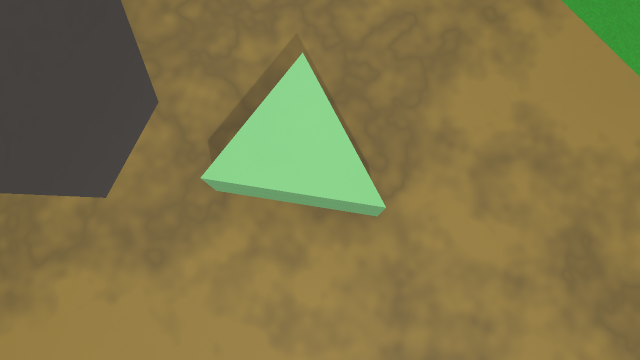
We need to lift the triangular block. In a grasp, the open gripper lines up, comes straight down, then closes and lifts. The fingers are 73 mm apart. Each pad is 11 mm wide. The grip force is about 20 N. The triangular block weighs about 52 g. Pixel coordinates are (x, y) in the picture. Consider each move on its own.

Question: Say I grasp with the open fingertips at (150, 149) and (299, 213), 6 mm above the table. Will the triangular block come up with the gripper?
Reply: No

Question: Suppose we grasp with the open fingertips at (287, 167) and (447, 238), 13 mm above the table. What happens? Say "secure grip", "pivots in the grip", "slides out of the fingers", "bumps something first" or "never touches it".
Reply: bumps something first
